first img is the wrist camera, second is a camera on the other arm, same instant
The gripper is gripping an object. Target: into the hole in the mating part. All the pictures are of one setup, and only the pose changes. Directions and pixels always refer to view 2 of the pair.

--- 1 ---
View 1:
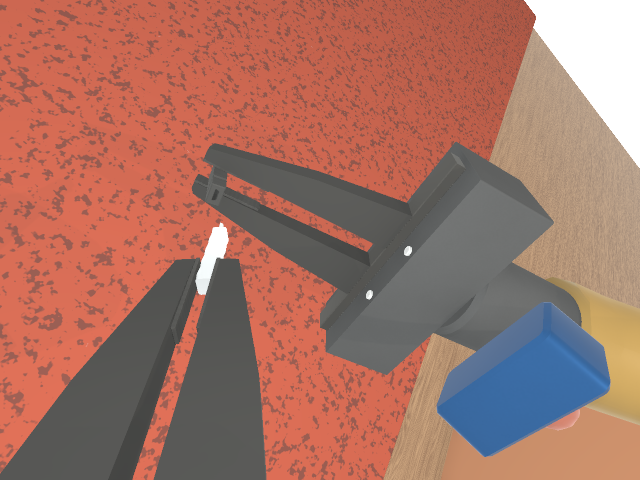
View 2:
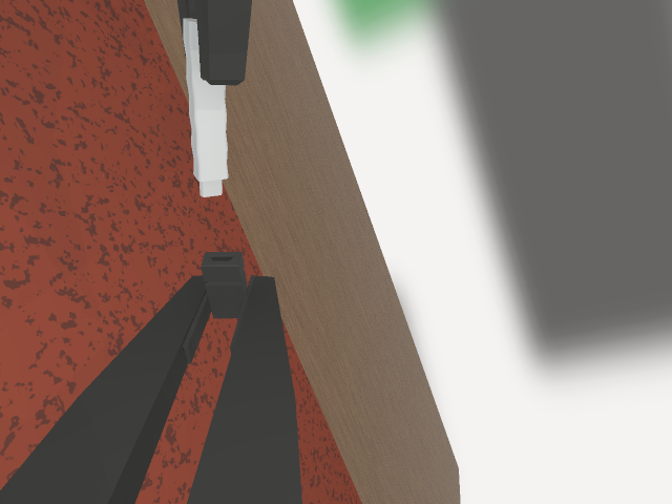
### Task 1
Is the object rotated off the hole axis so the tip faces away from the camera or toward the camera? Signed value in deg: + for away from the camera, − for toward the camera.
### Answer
-6

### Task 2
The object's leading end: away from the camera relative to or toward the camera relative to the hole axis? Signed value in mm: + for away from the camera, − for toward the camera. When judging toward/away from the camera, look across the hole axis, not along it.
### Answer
-5

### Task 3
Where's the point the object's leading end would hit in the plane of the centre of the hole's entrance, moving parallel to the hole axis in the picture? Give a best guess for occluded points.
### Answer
(226, 268)

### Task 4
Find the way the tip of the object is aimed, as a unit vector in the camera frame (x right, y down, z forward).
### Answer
[-0.11, 0.83, 0.54]

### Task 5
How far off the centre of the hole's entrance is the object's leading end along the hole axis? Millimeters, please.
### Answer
24 mm

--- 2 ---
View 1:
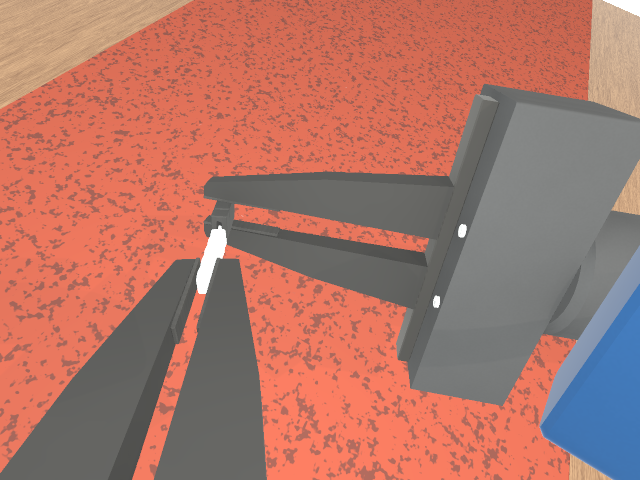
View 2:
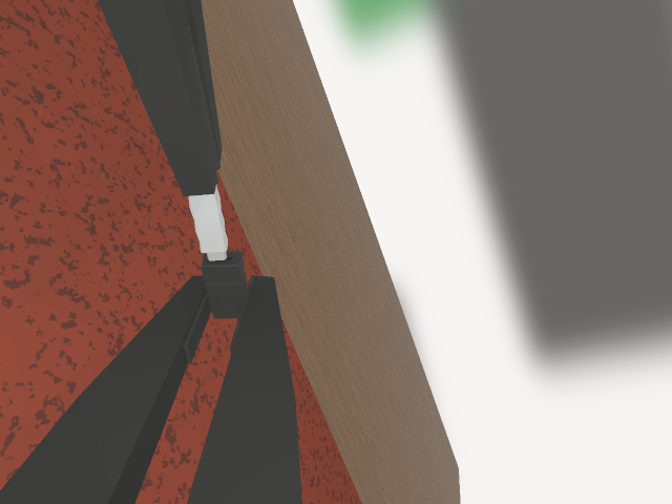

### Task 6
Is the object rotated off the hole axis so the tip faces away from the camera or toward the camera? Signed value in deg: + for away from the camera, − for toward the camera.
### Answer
+1

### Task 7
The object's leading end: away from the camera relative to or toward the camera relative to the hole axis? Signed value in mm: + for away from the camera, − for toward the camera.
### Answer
0

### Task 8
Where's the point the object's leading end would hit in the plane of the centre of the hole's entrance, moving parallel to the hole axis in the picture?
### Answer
(217, 259)

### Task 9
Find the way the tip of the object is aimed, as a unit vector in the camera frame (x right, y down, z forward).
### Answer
[-0.03, 0.74, 0.67]

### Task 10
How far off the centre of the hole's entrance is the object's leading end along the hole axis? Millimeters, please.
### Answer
0 mm
